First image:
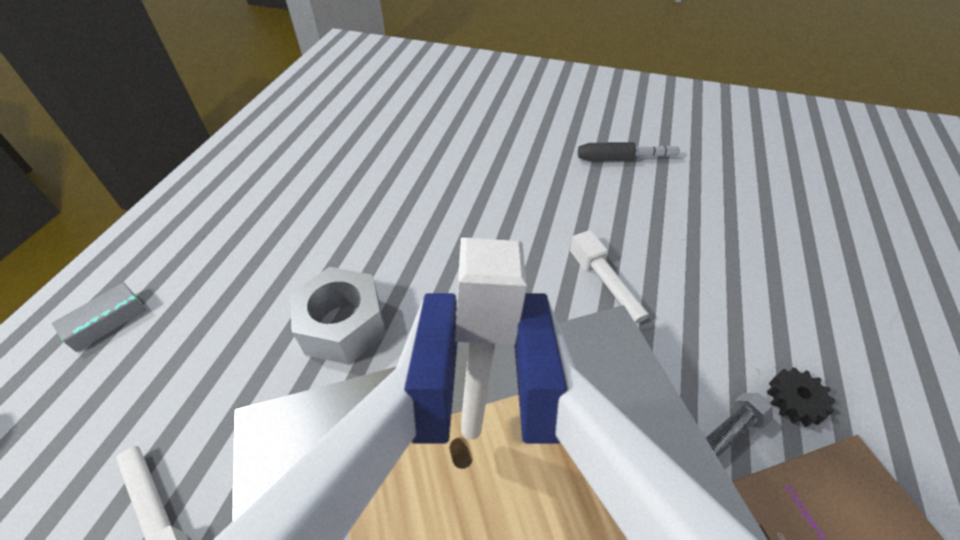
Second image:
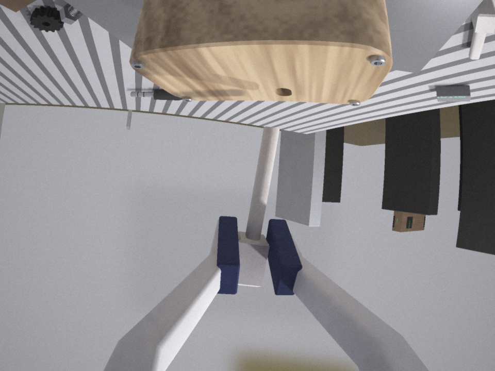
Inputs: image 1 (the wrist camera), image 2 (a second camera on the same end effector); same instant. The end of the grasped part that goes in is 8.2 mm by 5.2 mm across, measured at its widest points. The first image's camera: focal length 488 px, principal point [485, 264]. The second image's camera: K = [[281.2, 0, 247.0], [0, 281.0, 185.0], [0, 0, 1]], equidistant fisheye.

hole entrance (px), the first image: [461, 452]
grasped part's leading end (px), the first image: [471, 424]
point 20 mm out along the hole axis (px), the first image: [457, 423]
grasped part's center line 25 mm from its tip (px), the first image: [478, 367]
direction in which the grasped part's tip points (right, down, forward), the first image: [-0.08, 0.73, 0.68]
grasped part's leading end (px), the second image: [271, 128]
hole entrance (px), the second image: [283, 92]
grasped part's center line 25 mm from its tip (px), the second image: [259, 197]
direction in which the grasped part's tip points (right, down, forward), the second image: [0.17, -0.98, -0.12]
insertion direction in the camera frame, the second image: [0.07, -1.00, -0.01]
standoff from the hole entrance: 13 mm
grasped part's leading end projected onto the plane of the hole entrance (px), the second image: [273, 93]
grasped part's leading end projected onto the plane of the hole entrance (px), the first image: [472, 443]

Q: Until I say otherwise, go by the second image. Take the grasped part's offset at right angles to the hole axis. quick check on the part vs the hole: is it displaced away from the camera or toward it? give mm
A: away from the camera, 2 mm

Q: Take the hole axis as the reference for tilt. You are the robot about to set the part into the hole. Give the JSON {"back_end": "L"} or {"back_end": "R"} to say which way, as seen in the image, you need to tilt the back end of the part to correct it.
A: {"back_end": "R"}

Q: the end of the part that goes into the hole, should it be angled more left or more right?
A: left

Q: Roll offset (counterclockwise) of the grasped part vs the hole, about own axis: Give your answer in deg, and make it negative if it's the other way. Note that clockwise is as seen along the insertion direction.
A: -17.4

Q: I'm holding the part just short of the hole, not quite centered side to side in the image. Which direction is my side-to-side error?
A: Leftward.

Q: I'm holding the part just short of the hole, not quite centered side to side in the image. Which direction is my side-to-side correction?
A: Rightward.

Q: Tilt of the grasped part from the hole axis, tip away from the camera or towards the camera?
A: towards

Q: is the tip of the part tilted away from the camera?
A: no
